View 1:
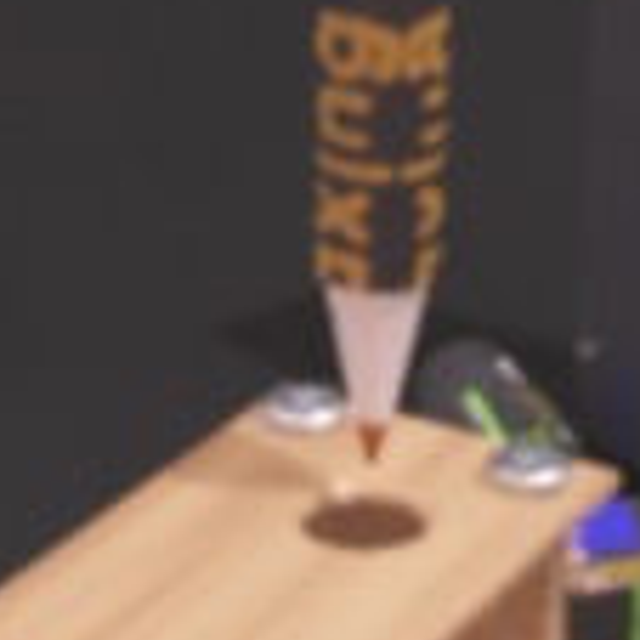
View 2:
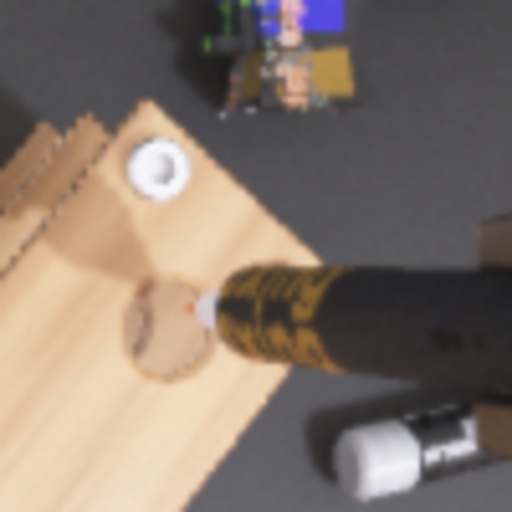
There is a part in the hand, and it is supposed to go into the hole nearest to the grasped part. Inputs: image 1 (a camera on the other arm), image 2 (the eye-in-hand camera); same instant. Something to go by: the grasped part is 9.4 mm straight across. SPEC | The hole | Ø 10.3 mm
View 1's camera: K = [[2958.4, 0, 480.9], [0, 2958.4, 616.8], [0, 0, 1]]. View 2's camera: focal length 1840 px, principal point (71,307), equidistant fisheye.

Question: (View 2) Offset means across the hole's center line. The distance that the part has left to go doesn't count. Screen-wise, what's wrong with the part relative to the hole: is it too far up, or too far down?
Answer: It's too far up on the screen.

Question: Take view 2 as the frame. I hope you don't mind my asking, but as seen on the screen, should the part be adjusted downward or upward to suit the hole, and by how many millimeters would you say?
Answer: Downward, 2.2 mm

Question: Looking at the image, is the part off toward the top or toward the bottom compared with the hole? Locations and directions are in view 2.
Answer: It's off toward the top of the image.

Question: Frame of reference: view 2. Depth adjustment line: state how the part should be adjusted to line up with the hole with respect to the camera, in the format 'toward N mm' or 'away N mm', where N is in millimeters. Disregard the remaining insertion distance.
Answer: toward 0.8 mm
